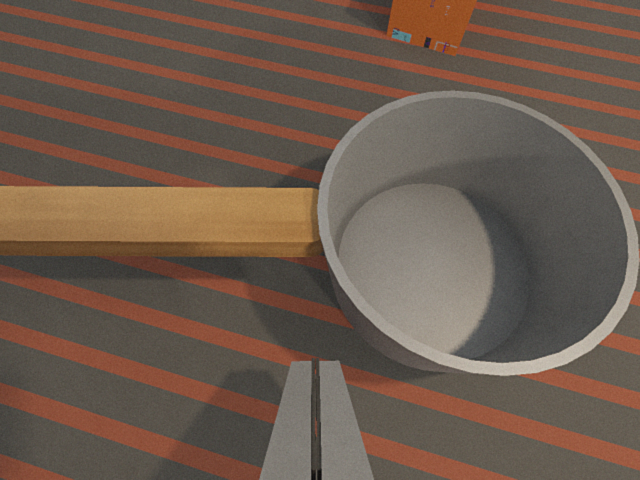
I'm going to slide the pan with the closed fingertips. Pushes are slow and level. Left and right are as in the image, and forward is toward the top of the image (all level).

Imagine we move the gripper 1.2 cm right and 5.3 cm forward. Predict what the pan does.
It slides, and turns clockwise by about 25° (seen from above).

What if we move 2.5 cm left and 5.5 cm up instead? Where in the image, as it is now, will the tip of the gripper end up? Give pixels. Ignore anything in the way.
(196, 351)

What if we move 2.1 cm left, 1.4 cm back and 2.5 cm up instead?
(237, 421)

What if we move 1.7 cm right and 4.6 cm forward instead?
(360, 249)

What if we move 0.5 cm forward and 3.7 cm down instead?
(315, 372)

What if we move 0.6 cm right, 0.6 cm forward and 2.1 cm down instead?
(331, 365)
